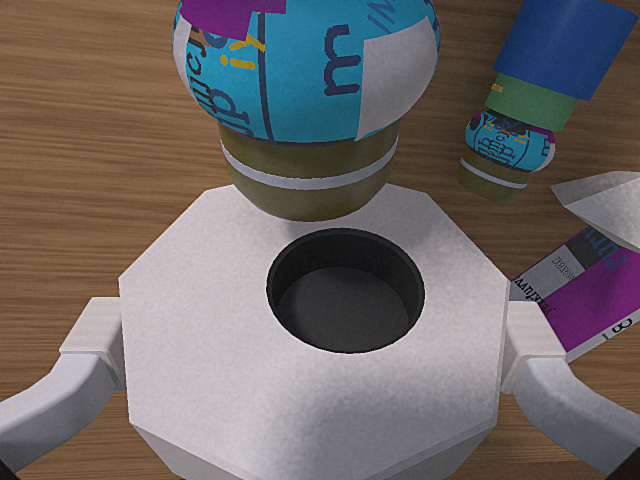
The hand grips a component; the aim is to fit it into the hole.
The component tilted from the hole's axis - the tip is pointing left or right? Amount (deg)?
Right, 1°

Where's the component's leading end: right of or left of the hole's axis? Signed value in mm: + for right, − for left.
-7.4

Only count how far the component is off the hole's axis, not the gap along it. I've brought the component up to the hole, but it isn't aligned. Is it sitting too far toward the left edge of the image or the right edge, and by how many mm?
The left edge, 7.4 mm

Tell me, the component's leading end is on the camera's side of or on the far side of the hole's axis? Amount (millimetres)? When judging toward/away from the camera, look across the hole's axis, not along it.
Far side, 9.4 mm

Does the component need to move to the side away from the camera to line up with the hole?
No
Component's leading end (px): (310, 173)
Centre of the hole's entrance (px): (345, 282)
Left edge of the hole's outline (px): (271, 278)
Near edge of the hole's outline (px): (345, 348)
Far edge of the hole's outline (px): (345, 230)
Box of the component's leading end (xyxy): [240, 135, 380, 221]
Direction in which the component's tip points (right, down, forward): [0.00, 0.69, 0.72]
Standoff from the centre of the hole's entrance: 19.1 mm
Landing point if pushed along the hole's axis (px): (310, 246)
